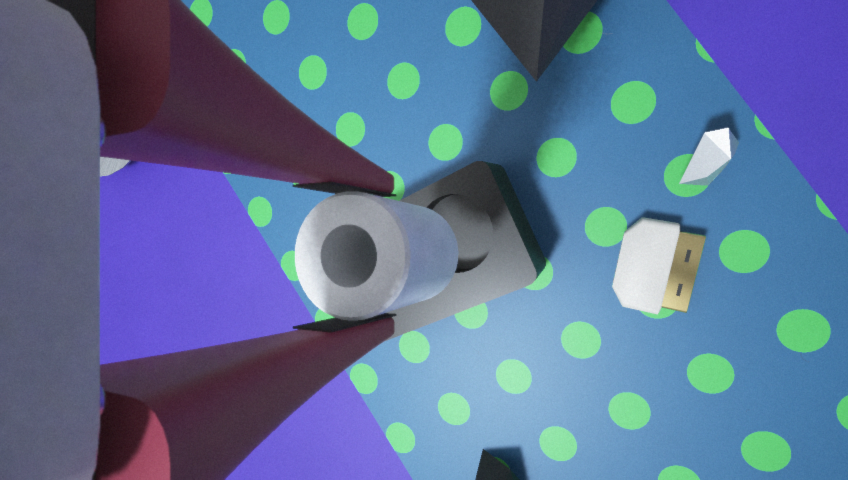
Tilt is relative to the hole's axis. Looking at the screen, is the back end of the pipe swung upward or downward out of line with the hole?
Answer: upward
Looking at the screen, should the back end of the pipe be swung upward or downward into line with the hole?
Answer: downward
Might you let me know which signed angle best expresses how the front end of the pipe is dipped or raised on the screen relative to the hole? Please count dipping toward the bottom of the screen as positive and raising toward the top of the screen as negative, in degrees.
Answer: +6°
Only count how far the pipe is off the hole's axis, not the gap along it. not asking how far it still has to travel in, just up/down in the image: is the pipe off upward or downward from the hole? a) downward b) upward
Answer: a
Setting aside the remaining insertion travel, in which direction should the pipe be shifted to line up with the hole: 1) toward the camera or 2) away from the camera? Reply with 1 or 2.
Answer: 1
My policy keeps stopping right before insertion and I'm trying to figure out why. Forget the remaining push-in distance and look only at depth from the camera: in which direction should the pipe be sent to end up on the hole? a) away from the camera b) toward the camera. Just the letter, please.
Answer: b
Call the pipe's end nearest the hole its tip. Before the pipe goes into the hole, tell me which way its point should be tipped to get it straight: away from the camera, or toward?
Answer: Toward
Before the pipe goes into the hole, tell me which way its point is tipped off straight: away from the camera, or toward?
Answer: Away
